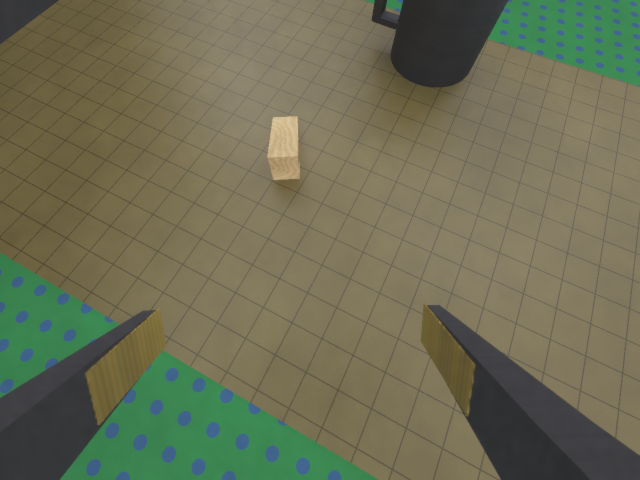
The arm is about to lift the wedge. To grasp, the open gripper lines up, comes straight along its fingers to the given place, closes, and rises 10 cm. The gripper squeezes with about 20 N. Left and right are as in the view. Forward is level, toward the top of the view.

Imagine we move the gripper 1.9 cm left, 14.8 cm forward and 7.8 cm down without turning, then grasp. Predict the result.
It's held firmly, and lifts cleanly.

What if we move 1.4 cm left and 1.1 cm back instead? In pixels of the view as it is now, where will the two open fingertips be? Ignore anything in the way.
(120, 357) and (388, 352)

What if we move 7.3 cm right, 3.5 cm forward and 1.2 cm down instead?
(344, 252) and (555, 249)
